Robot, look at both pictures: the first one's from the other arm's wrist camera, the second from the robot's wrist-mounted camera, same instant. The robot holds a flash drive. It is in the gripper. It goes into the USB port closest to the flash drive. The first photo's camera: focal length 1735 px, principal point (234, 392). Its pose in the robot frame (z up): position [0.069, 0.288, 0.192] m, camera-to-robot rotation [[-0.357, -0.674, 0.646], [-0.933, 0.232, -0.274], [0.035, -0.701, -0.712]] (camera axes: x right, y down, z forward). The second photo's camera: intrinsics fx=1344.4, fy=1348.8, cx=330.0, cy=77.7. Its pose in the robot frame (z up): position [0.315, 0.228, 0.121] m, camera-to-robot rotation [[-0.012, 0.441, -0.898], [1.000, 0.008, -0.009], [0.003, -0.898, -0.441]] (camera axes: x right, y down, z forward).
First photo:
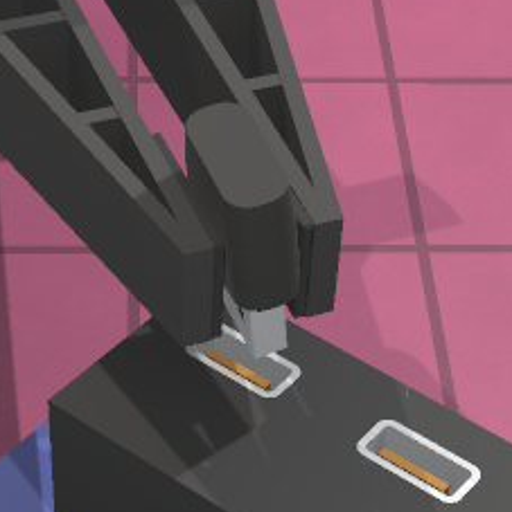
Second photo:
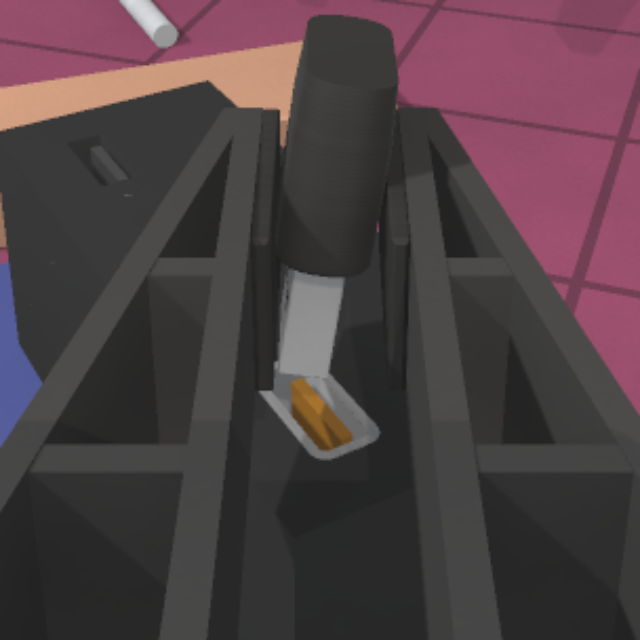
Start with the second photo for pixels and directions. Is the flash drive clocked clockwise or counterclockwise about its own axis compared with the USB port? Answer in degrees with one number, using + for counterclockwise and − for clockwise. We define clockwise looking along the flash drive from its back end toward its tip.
-30
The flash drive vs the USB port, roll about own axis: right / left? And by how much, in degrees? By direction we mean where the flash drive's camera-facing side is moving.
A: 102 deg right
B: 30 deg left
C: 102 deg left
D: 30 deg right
B
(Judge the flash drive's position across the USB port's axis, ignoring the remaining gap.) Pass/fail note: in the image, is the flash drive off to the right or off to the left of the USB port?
Off to the left
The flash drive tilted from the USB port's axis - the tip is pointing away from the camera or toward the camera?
Toward
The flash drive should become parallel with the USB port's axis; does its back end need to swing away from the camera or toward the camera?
Toward
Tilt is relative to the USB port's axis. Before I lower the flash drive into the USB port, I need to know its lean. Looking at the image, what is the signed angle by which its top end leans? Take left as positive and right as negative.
-8°
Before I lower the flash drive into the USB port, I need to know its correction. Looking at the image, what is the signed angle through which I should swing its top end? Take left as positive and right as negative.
8°
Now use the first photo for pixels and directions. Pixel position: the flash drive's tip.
(252, 320)
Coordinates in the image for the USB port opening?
(242, 359)
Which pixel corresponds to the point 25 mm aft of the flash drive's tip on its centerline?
(238, 180)
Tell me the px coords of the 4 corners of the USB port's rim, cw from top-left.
(191, 348), (216, 327), (294, 371), (269, 393)
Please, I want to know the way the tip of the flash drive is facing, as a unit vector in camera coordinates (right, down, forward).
[0.07, 0.61, 0.79]
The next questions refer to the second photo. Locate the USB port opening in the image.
(312, 404)
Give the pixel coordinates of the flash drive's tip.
(303, 340)
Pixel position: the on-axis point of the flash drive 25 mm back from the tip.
(344, 94)
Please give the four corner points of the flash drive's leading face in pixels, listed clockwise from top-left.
(281, 303), (327, 309), (327, 380), (277, 374)
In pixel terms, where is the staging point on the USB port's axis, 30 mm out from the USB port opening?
(311, 125)
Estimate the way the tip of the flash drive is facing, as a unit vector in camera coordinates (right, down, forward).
[-0.15, 0.92, 0.37]
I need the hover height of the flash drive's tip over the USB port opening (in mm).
7.1 mm
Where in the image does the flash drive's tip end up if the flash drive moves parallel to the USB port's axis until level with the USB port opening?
(303, 400)
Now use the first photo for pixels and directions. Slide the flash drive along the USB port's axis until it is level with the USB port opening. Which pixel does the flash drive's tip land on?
(250, 360)
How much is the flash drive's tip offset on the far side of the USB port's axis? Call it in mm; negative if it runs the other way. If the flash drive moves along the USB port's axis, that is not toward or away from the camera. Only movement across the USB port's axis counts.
-0.1
